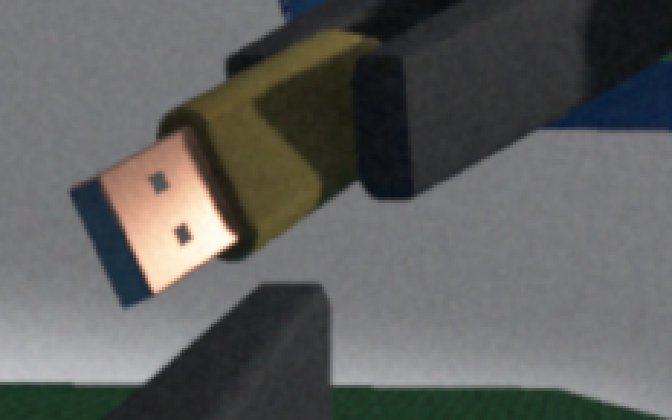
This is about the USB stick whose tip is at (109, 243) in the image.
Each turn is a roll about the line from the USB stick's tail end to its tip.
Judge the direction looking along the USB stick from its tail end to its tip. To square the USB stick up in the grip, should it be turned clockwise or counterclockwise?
counterclockwise
